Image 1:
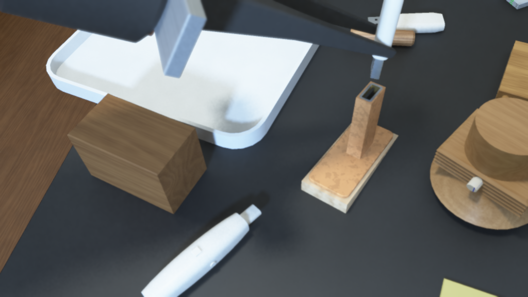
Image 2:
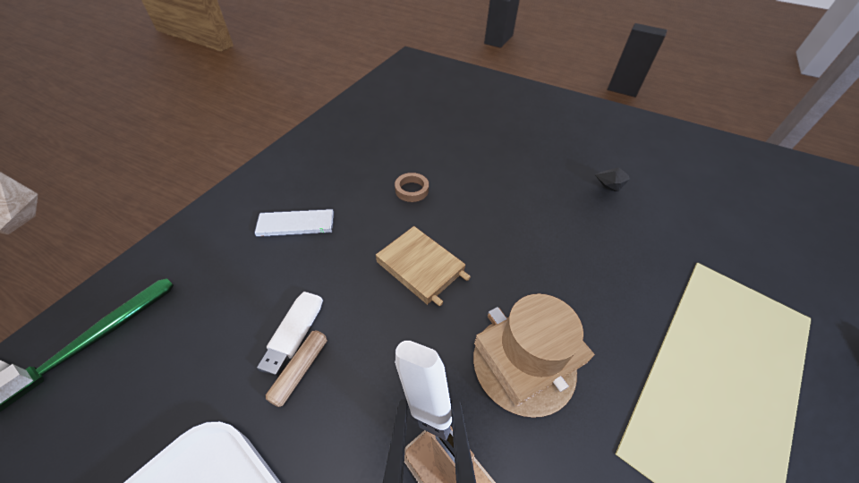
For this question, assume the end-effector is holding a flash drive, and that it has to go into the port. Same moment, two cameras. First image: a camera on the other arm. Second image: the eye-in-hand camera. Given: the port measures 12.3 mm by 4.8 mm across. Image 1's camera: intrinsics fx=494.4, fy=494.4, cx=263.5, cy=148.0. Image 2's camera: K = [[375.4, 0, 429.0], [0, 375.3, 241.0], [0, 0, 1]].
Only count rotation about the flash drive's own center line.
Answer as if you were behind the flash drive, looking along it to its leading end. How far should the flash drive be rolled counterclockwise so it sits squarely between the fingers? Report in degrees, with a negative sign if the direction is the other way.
28
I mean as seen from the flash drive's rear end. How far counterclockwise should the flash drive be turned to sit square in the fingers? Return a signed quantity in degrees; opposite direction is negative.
28
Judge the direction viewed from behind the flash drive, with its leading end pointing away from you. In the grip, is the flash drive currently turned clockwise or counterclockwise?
clockwise
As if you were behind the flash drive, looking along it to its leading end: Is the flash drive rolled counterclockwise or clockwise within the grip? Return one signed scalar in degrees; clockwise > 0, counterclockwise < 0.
28
